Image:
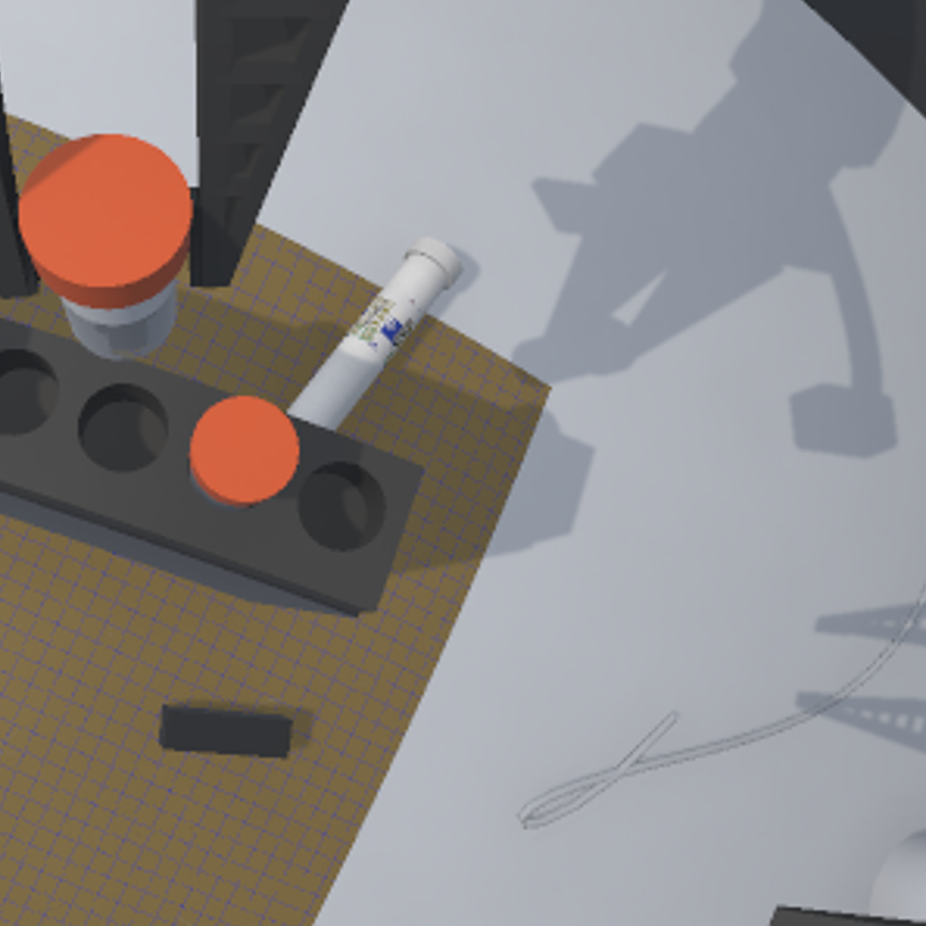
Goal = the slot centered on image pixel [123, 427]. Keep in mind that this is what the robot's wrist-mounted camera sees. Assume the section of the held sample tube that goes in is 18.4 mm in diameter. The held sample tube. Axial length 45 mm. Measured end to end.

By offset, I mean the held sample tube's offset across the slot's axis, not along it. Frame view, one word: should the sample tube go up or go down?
down
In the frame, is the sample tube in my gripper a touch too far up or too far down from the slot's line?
up
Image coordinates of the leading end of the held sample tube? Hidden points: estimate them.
(122, 310)
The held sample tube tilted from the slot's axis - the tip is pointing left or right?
right
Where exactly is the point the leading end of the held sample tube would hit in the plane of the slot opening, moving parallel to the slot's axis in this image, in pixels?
(126, 386)
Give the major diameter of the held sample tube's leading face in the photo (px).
96 px
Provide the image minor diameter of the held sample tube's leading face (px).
89 px
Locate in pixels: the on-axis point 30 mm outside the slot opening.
(120, 400)
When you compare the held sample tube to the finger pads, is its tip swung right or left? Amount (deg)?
0.0°
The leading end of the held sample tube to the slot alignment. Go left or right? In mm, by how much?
left, 0.8 mm
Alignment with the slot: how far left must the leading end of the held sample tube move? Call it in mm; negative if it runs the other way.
0.8
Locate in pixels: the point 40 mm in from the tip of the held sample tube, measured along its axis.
(107, 223)
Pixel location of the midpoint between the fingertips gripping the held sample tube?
(114, 281)
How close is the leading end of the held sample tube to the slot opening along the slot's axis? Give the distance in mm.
Hard to tell from nearly end-on: probably 44 to 68 mm. A side view would help.
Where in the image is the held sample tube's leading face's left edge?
(74, 311)
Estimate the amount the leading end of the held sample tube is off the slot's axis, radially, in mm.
9.7 mm
